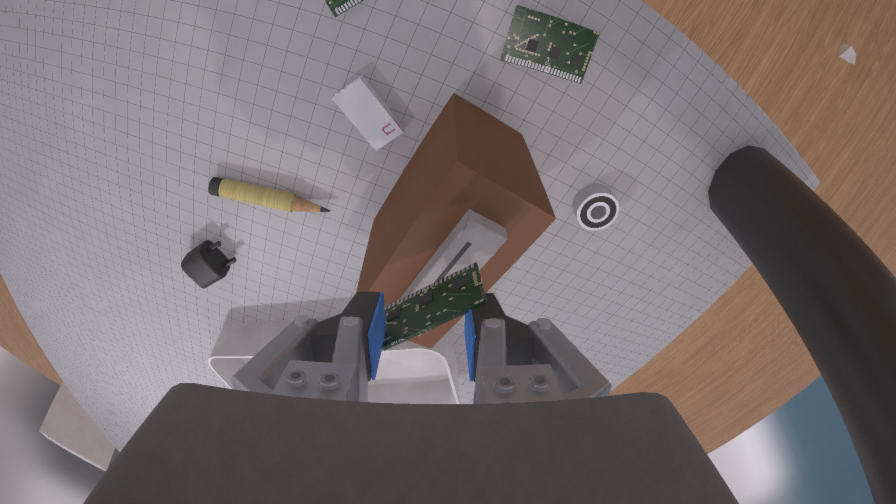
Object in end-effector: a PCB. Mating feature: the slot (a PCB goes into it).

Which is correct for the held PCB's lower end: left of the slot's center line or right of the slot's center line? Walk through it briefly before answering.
Leading end at (421, 290), slot at (438, 280)
Gap along the axis ≈ 15.1 mm
Pushed straight in, it lands at (423, 265)
Its miss has a component of 15.9 px left
Scale that way ≈ 2.25 px/mm
Offset = 15.9 / 2.25 = 7.1 mm
Final answer: Left

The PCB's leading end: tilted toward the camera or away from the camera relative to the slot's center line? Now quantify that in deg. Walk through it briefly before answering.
If it were straight, the PCB would be seen about 46° from end-on
It's seen about 25° from end-on
Its back end leans 46 - 25 = 21° toward the camera, so its leading end points away from the camera
Final answer: Away, 21°

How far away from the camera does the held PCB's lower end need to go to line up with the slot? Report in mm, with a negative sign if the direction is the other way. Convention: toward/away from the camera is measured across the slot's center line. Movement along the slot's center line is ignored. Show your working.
Leading end at (421, 290), slot at (438, 280)
Gap along the axis ≈ 15.1 mm
Pushed straight in, it lands at (423, 265)
Its miss has a component of 13.9 px toward the camera
Scale that way ≈ 1.64 px/mm
Offset = 13.9 / 1.64 = 8.5 mm
Final answer: +8.5

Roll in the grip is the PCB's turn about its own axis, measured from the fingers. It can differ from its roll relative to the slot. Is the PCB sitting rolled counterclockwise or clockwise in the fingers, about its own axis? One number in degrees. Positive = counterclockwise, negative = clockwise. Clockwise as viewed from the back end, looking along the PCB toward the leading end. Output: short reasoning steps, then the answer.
Across its leading end, its midline runs from (370, 315) to (475, 263)
Square in the fingers, that would run from (361, 289) to (481, 290)
So it's rolled about 29° counterclockwise
Final answer: +29

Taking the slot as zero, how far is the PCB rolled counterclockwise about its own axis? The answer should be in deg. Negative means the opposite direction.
-31

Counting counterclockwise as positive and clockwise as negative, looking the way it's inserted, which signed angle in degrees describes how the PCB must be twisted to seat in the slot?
31°
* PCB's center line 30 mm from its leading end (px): (417, 327)
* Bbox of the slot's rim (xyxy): [409, 241, 472, 313]
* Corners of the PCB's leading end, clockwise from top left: (369, 313), (474, 262), (476, 265), (371, 316)
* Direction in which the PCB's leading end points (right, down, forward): [-0.02, -0.33, 0.94]
